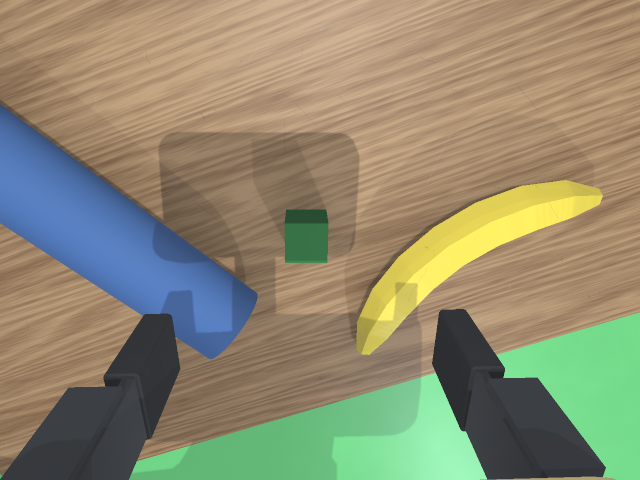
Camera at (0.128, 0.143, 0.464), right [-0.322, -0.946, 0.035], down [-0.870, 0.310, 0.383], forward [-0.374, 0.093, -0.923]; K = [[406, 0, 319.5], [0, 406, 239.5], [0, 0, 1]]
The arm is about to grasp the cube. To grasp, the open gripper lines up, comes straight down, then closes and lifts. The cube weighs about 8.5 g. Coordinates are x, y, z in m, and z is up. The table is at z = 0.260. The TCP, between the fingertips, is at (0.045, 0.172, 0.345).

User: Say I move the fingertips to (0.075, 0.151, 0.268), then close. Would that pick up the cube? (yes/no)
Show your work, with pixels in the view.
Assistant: Open fingertips: (231, 187) and (415, 186)
Their height above the table: 0.008 m
Way in: clear.
Between the pads: nothing. They close 0.004 m to the side of it.
Answer: no
